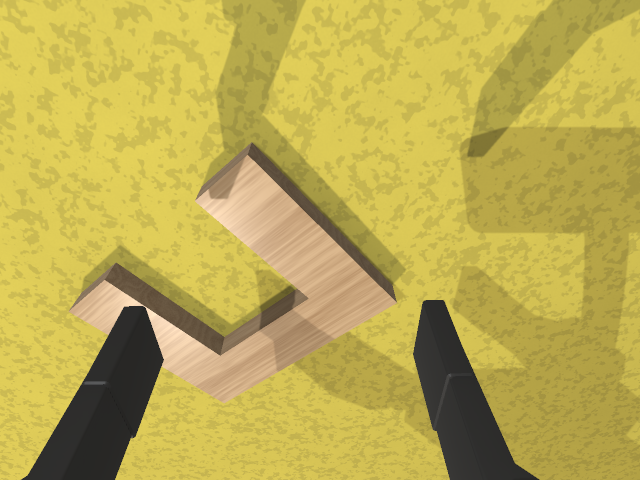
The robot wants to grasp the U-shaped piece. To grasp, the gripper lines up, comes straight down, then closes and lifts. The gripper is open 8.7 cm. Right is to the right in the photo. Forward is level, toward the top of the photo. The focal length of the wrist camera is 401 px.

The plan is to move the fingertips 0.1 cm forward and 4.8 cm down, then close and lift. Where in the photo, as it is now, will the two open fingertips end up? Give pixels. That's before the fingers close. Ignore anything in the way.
(190, 246) and (392, 243)

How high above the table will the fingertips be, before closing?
1.2 cm

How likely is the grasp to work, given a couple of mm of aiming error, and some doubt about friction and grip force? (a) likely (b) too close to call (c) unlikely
b
